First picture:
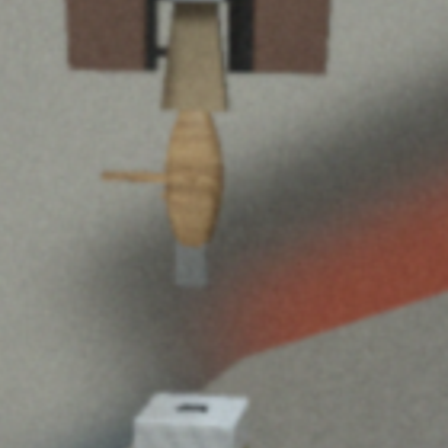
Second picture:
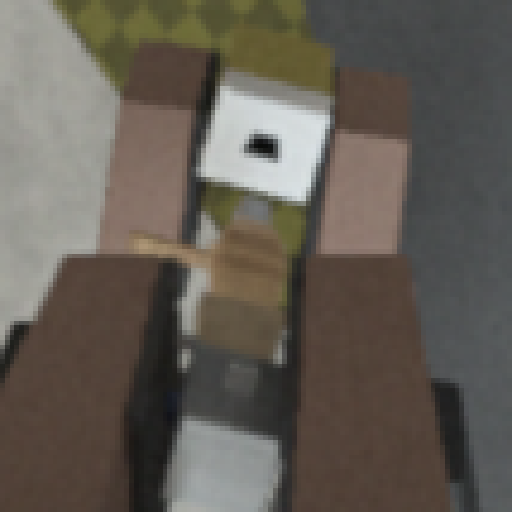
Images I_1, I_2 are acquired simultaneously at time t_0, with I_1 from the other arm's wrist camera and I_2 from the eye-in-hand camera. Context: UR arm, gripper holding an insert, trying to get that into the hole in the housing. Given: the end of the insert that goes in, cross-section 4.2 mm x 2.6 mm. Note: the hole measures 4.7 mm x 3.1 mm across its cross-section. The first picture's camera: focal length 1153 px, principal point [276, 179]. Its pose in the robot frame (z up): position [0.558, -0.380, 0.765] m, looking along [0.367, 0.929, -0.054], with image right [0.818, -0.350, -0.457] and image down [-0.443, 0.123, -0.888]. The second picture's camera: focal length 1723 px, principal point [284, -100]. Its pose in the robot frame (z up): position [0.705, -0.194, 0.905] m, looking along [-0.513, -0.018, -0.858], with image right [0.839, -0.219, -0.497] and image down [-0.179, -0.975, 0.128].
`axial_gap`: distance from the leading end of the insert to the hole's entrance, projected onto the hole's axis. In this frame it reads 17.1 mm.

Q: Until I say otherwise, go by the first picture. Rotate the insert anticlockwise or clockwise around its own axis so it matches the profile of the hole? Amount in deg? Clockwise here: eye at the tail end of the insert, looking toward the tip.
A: Hard to tell from this view: probably between 8° clockwise and 27° anticlockwise. I'd look again from closer, or from another side.

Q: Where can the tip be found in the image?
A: [193, 284]

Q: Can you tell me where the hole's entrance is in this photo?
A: [192, 407]

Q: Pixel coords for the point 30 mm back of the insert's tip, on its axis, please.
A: [195, 60]

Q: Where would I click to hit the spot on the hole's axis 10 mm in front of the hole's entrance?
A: [193, 336]

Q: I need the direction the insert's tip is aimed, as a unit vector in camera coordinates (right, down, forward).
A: [-0.02, 0.99, 0.11]

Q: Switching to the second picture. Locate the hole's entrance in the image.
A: [264, 146]

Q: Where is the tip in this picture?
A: [255, 209]

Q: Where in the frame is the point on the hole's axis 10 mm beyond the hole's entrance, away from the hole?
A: [259, 181]

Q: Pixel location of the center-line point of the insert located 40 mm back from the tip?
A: [229, 408]

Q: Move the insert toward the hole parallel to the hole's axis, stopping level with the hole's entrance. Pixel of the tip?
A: [263, 146]

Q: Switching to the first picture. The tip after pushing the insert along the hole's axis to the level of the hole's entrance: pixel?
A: [192, 408]
